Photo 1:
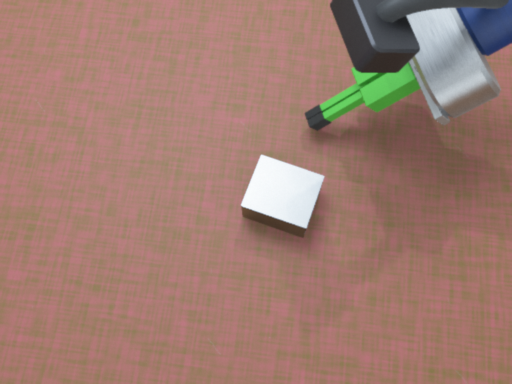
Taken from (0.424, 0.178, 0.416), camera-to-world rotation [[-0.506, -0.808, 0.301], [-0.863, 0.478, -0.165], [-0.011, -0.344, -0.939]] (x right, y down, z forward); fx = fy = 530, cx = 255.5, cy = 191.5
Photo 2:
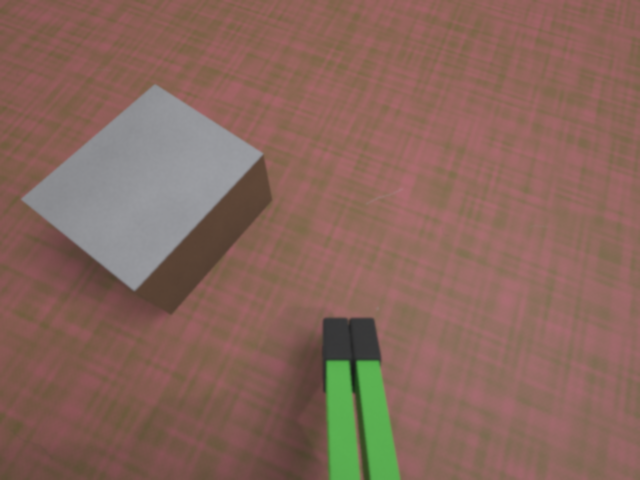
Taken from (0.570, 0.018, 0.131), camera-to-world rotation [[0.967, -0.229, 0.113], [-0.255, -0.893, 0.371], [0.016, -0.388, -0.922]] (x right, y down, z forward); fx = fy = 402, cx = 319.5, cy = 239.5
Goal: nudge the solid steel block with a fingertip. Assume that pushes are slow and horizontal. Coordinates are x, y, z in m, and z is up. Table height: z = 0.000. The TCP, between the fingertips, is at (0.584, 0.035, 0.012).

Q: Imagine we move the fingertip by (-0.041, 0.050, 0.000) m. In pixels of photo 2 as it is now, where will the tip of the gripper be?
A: (183, 217)

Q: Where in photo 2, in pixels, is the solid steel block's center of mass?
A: (163, 199)

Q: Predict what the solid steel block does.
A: It slides along with almost no turn.

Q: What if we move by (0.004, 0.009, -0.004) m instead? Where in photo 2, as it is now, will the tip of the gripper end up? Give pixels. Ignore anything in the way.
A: (351, 304)
